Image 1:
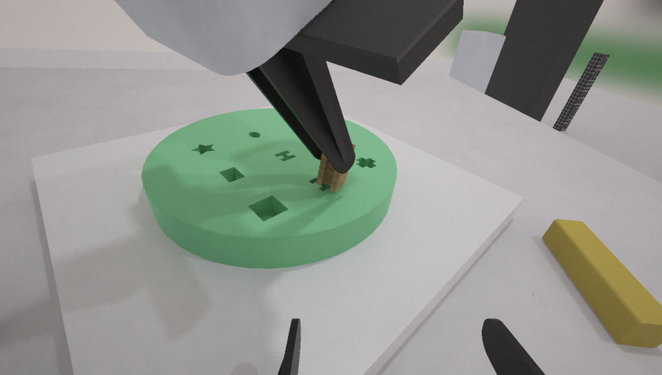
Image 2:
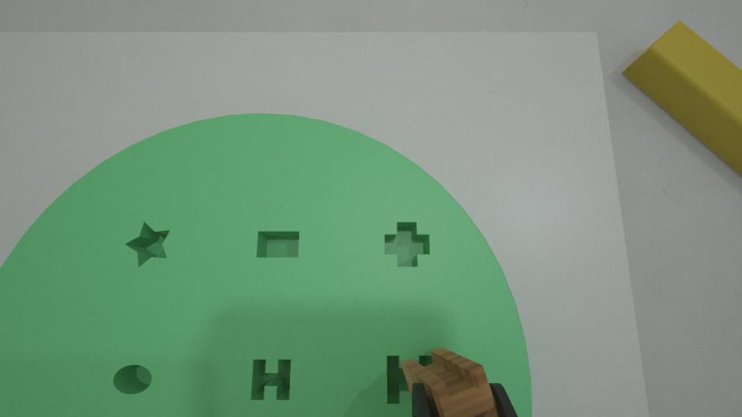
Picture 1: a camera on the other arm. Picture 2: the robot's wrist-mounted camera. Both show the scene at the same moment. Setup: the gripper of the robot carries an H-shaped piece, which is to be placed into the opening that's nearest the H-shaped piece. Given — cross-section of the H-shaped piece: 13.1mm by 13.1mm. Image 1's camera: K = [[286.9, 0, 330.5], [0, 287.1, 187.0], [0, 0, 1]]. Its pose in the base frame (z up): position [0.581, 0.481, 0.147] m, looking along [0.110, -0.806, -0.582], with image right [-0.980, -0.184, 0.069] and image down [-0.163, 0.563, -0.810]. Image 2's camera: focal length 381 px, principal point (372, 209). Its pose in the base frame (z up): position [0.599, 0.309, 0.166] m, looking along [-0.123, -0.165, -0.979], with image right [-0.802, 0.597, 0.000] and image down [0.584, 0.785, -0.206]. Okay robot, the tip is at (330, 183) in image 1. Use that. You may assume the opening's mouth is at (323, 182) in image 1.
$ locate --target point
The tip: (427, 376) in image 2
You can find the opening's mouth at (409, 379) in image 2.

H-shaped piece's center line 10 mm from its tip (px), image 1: (333, 171)
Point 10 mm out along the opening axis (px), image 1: (324, 168)
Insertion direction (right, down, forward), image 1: [-0.07, 0.81, 0.58]
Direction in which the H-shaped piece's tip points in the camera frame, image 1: [-0.17, 0.72, 0.67]
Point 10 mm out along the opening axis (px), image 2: (413, 388)
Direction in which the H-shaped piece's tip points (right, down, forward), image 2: [-0.16, 0.20, 0.97]
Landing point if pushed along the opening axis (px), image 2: (426, 375)
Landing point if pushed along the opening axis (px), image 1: (330, 185)
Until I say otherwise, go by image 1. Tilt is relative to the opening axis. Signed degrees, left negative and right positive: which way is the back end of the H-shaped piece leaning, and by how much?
+6°
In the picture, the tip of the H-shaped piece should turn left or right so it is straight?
right
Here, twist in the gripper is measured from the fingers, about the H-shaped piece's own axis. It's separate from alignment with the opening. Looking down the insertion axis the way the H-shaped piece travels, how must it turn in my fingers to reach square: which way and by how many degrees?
Clockwise, 18 degrees
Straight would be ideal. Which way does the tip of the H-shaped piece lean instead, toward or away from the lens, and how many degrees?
Away from the lens, 7°
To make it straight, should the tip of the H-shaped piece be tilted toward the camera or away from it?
The tip should be tilted 7° toward the camera.
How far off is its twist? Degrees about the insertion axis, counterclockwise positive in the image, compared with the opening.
+18
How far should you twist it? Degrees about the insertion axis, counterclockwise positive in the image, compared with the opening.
-18
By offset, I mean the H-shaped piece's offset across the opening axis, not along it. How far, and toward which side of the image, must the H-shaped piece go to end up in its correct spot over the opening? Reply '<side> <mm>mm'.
left 4.4mm
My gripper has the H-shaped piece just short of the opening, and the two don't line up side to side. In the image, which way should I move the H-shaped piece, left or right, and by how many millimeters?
Left, 4.4 mm
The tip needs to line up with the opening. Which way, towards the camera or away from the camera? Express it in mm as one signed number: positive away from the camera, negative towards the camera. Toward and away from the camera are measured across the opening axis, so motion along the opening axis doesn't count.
2.9
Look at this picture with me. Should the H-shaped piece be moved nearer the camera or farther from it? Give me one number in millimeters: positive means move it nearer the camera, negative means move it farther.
-2.9 mm
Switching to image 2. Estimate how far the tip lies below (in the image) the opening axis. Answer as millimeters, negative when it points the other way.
-1.1
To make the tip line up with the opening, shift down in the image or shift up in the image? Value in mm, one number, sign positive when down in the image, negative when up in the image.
1.1
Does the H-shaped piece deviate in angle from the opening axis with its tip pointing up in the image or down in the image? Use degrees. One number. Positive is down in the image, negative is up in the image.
0
